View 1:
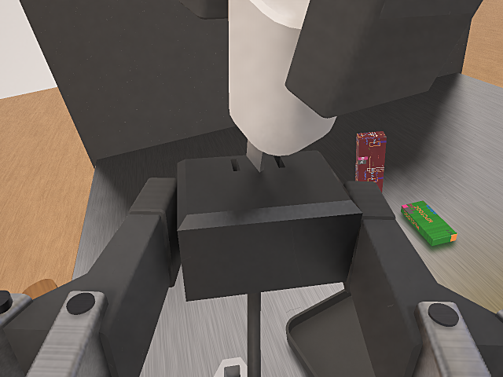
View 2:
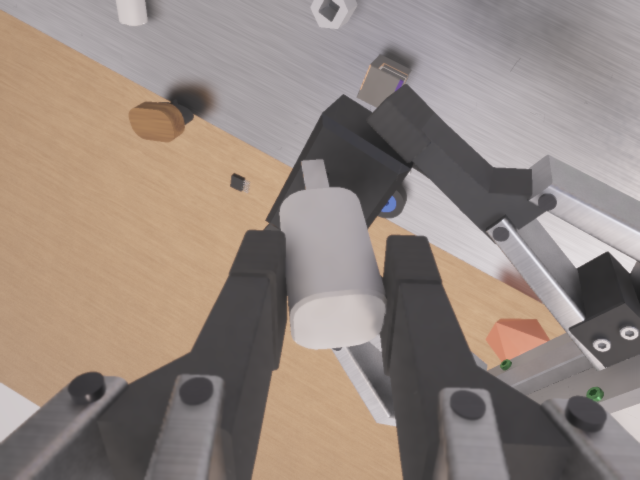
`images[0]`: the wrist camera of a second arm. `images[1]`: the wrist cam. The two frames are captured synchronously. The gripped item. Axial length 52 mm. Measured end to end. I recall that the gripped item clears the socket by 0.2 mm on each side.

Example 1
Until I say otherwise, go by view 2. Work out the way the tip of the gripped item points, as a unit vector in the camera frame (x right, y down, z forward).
[-0.12, -0.71, 0.69]

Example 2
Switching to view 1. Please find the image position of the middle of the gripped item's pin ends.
(273, 152)

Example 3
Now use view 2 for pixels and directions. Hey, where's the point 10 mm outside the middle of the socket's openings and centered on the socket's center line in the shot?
(298, 199)

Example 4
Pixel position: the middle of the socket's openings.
(309, 185)

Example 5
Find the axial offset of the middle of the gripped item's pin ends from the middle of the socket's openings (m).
0.0030

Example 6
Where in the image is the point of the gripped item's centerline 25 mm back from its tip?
(323, 237)

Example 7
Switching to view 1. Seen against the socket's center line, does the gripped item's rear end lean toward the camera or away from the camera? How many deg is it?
29° toward

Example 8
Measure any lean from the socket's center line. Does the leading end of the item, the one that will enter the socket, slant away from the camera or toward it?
away

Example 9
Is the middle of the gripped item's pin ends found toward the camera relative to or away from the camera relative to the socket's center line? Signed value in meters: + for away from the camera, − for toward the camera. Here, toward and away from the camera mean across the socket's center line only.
0.0012

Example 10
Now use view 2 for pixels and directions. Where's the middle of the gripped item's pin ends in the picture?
(312, 178)

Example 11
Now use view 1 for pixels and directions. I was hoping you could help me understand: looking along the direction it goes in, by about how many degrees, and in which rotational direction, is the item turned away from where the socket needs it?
26° counterclockwise

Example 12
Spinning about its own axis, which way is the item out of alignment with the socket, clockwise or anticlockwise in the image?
It's out anticlockwise.

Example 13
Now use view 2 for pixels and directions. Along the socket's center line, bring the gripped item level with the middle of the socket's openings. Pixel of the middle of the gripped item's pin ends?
(315, 174)

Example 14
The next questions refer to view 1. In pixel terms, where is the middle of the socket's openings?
(257, 163)

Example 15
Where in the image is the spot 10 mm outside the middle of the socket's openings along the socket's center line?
(258, 130)

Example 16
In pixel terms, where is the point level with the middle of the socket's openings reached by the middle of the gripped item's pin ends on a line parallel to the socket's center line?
(272, 161)

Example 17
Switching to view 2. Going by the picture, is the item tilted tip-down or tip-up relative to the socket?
tip-up

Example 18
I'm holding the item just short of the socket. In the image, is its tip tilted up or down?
Up

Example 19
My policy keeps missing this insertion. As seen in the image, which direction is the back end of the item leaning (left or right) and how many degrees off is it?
Right, 24 degrees
